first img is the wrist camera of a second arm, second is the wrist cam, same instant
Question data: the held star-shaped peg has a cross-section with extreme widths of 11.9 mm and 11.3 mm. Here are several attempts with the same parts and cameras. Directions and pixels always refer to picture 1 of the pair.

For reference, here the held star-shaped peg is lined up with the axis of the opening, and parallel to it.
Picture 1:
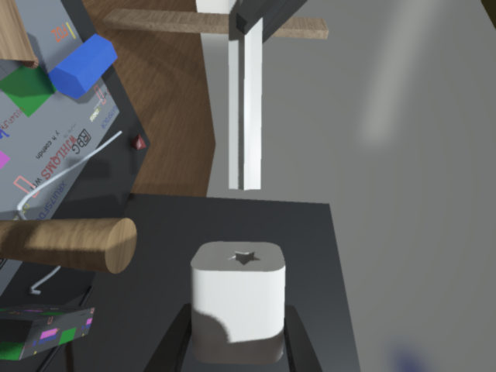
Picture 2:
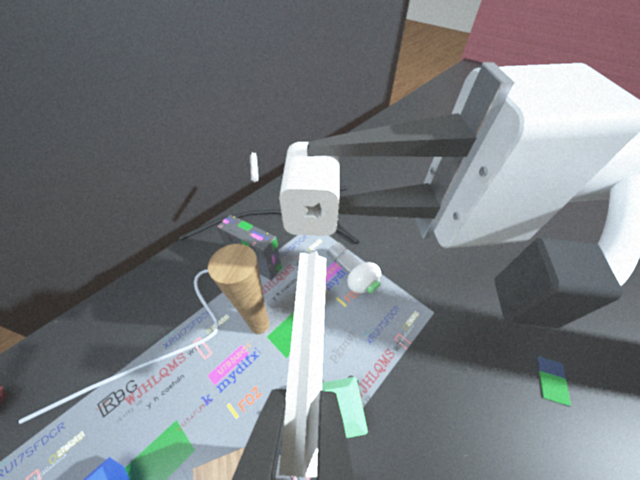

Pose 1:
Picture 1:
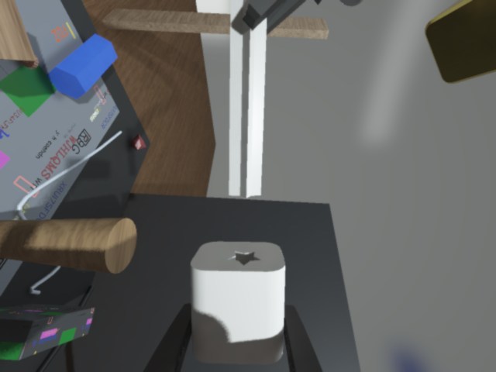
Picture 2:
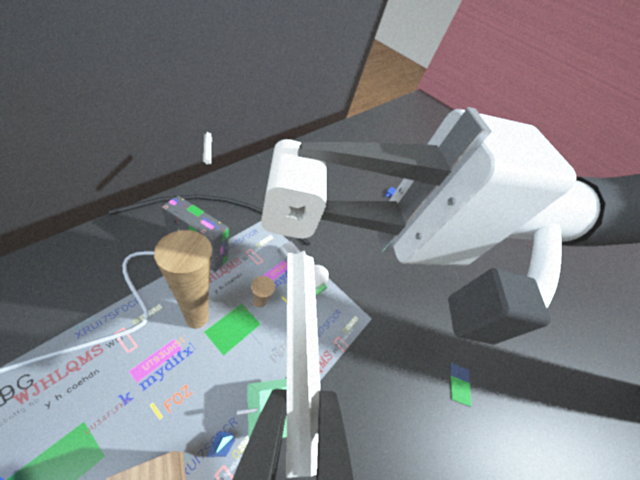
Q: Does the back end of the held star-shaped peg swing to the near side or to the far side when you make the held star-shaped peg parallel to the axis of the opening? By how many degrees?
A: Far side, 4°
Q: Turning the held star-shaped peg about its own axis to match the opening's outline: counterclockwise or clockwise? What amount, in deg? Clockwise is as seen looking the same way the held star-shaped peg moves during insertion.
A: Clockwise, 9°
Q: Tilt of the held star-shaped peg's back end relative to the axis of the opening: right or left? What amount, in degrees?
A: Right, 1°
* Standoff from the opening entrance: 26.1 mm

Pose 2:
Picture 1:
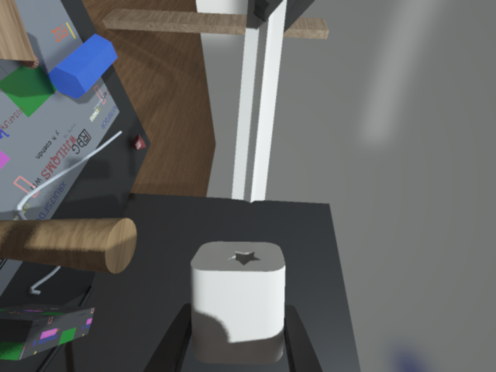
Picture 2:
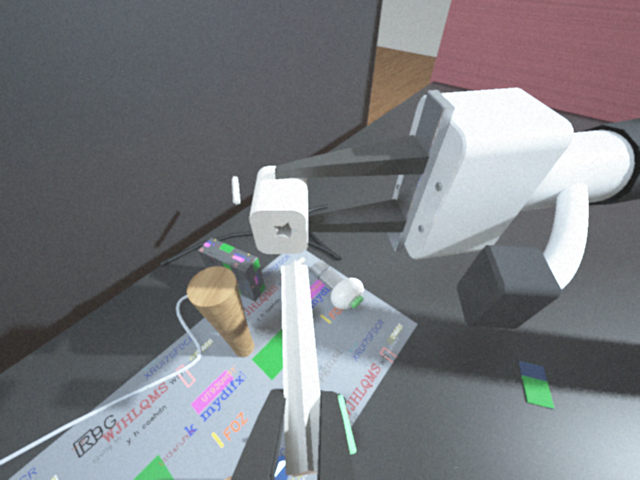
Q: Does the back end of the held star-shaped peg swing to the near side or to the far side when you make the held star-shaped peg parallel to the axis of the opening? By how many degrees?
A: Far side, 5°
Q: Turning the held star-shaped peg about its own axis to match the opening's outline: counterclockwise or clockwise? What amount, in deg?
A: Clockwise, 12°
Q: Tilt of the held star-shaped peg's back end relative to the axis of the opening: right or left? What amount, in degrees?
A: Right, 5°
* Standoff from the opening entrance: 25.2 mm

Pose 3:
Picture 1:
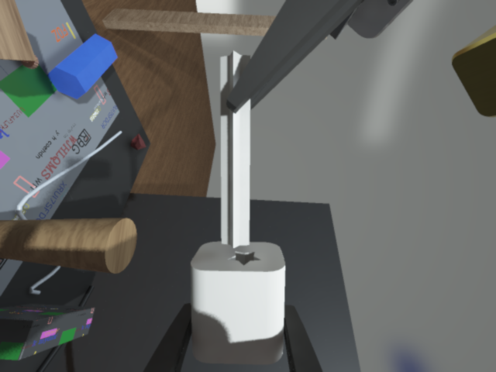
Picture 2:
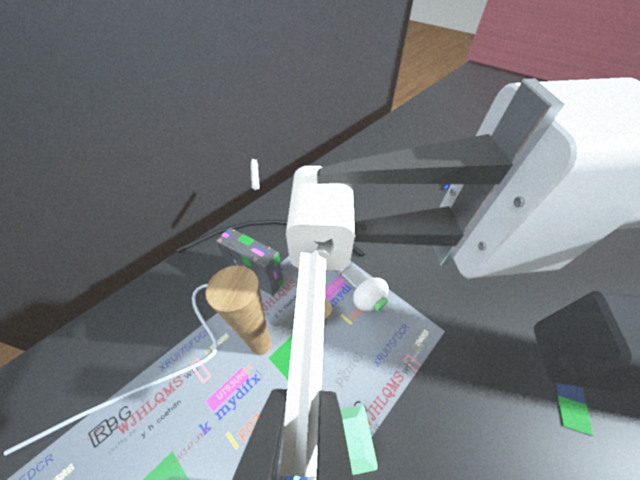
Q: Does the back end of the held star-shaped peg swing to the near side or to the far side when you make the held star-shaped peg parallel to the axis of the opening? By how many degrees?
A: 0°
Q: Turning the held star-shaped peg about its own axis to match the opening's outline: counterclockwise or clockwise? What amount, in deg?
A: Counterclockwise, 6°
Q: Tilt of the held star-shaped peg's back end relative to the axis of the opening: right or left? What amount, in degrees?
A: 0°
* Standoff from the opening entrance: 3.7 mm

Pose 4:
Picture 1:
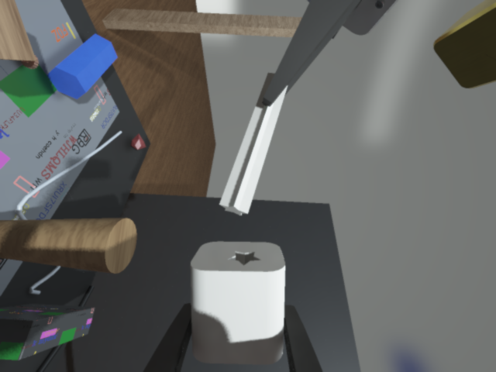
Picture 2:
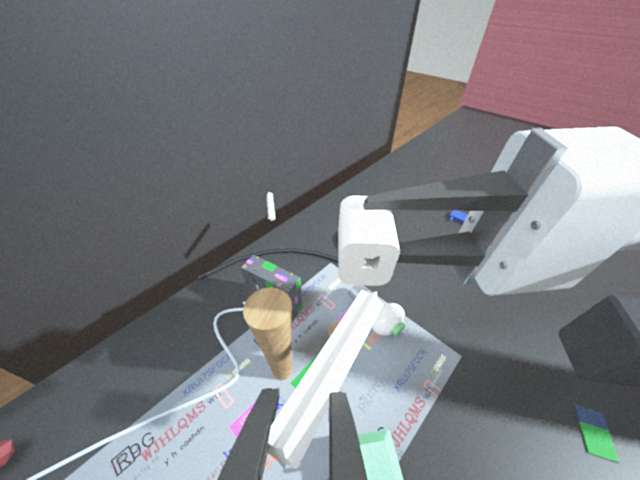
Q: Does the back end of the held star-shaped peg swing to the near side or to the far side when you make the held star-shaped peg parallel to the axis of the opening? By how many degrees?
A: Near side, 27°
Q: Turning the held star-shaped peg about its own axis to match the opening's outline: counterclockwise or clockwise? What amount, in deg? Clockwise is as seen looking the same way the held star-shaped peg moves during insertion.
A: Clockwise, 3°
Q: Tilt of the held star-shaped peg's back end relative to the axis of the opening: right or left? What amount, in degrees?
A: Right, 18°
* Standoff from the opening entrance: 18.8 mm
